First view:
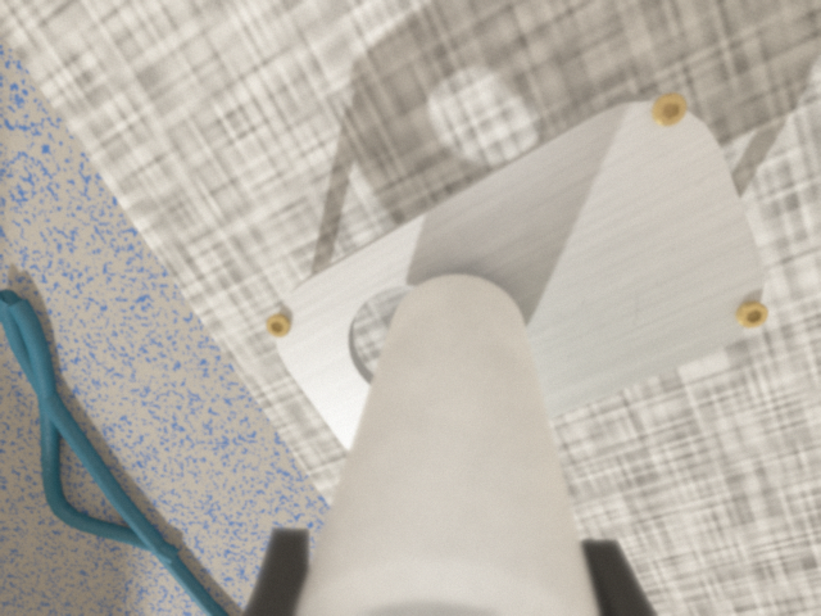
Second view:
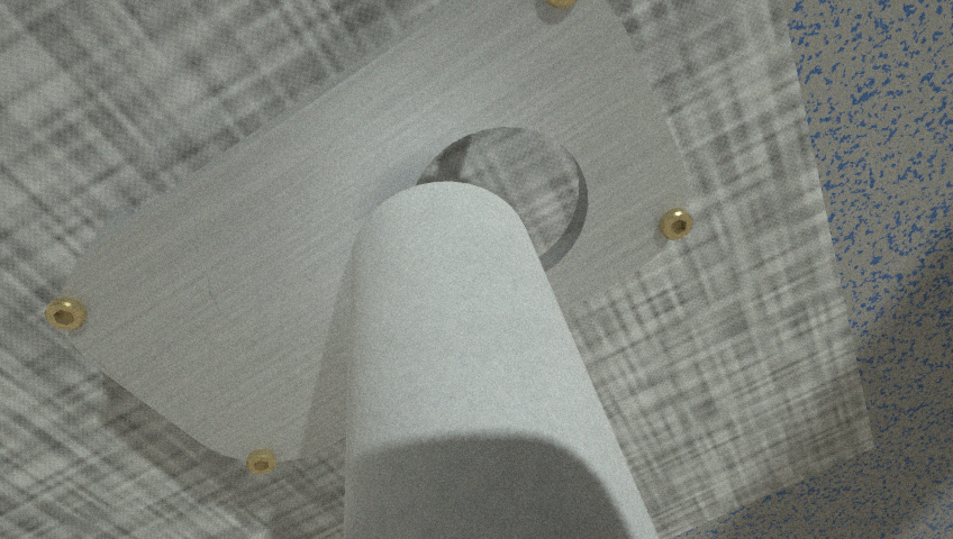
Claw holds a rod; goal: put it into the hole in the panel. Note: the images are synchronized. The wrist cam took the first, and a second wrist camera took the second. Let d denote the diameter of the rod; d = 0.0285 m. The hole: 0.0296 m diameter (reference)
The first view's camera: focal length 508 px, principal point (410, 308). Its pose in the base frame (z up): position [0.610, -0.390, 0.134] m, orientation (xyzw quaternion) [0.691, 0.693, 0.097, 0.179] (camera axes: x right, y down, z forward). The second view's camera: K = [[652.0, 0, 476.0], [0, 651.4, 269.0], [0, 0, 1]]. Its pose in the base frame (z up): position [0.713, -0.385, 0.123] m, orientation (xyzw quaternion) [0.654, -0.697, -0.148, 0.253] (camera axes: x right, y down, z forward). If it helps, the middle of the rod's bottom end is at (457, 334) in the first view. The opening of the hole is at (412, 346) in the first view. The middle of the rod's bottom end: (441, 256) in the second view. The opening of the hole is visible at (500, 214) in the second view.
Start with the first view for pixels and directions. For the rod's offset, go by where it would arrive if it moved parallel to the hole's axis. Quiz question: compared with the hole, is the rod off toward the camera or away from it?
Toward it
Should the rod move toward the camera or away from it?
away
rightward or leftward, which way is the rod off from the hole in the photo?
rightward
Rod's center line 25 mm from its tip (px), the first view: (454, 397)
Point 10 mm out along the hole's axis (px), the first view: (406, 368)
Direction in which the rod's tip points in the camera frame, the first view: [0.10, -0.38, 0.92]
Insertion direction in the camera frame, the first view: [0.11, -0.38, 0.92]
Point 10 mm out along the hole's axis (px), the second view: (512, 245)
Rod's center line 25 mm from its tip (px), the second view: (460, 358)
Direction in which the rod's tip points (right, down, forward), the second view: [-0.15, -0.54, 0.83]
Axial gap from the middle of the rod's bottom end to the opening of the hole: 3.2 mm
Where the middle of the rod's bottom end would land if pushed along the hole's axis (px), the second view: (439, 246)
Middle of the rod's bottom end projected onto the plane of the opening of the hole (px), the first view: (457, 327)
